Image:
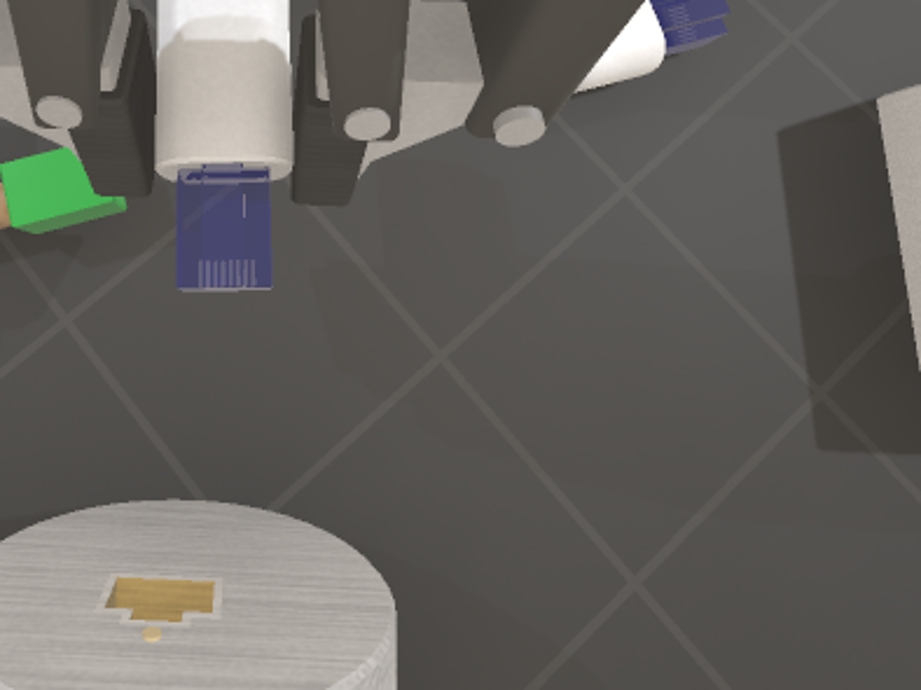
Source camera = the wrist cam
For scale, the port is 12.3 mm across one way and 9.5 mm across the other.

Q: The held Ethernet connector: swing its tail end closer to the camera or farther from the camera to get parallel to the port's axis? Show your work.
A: Tip at (225, 289)
30 mm back along its center line: (223, 66)
If it were straight, that would be at (237, 63)
The difference has a component of 3.8 px farther from the camera
At about 2.89 px/mm, that's 3.8 / 2.89 = 1.3 mm
Its tail end leans asin(1.3 / 30) = 2° that way, so its tip points closer to the camera
Final answer: closer
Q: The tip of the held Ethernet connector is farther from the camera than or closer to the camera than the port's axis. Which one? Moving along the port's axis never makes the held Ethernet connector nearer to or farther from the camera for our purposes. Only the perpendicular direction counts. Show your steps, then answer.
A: Tip at (225, 289), port at (162, 594)
Gap along the axis ≈ 36.4 mm
Pushed straight in, it lands at (209, 612)
Its miss has a component of 17.9 px closer to the camera
Scale that way ≈ 4.52 px/mm
Offset = 17.9 / 4.52 = 4.0 mm
Final answer: closer
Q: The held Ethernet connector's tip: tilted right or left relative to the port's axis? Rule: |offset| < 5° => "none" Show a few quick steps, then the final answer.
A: Tip at (225, 289)
30 mm back along its center line: (223, 66)
If it were straight, that would be at (237, 63)
The difference has a component of 12.8 px left
At about 7.38 px/mm, that's 12.8 / 7.38 = 1.7 mm
Its tail end leans asin(1.7 / 30) = 3° that way, so its tip points right
Final answer: none
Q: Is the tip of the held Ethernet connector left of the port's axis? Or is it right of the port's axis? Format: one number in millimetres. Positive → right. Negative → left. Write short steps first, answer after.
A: Tip at (225, 289), port at (162, 594)
Gap along the axis ≈ 36.4 mm
Pushed straight in, it lands at (209, 612)
Its miss has a component of 48.2 px right
Scale that way ≈ 8.55 px/mm
Offset = 48.2 / 8.55 = 5.6 mm
Final answer: +5.6
